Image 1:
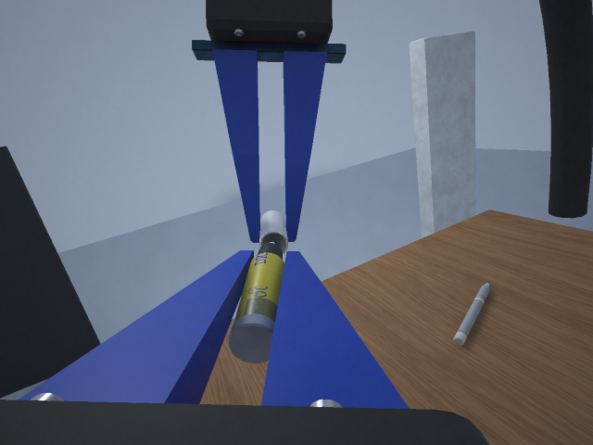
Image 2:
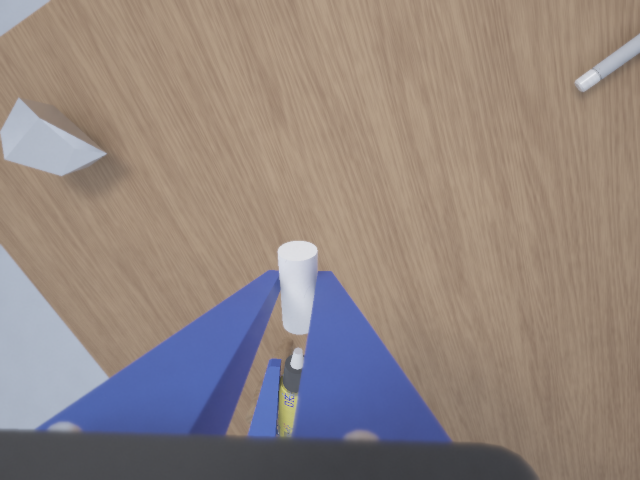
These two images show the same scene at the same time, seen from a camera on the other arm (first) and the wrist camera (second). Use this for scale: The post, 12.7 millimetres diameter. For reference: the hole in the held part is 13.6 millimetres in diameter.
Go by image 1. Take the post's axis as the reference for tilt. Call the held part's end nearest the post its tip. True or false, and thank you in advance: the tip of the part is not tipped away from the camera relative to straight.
True

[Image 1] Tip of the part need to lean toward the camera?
No

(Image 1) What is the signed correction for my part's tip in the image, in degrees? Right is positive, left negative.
-5°

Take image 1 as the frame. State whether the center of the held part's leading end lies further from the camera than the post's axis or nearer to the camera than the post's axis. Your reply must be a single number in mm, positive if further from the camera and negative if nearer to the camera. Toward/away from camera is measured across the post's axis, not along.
+6

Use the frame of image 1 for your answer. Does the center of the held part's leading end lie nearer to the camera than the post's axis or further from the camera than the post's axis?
further
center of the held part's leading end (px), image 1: [273, 244]
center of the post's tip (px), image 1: [272, 245]
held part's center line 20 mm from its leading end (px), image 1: [273, 231]
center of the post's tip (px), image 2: [298, 351]
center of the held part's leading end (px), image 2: [300, 322]
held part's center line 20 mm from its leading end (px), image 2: [299, 286]
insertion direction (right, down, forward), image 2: [-0.09, 0.84, 0.54]
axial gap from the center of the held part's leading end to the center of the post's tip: 12 mm
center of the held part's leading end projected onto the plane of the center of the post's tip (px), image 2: [299, 340]
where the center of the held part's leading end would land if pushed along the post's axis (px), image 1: [271, 255]
